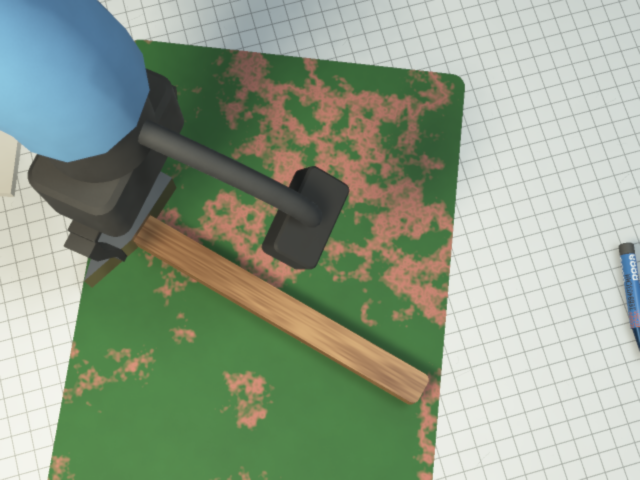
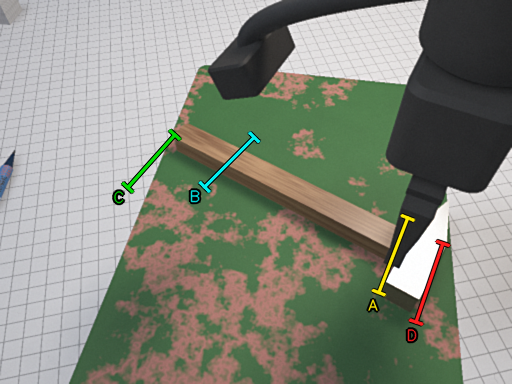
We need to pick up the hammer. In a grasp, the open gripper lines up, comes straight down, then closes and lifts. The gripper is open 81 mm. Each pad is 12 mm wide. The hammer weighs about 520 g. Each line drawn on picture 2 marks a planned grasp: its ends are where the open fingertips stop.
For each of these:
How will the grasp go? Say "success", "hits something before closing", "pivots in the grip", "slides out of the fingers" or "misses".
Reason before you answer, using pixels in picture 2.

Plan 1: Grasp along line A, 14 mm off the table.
Open fingertips: [378, 292] and [407, 217]
Way in: clear.
The fingers overlap it by 13 mm from their tips.
Width at the pads: 58 mm
Once gripped, the pads press on it about 5° from head-on.
Weight: about 520 g
Center of mass: [397, 247], 16 mm horizontally from the middle of where it's gripped
The pads can hold that.
Answer: success
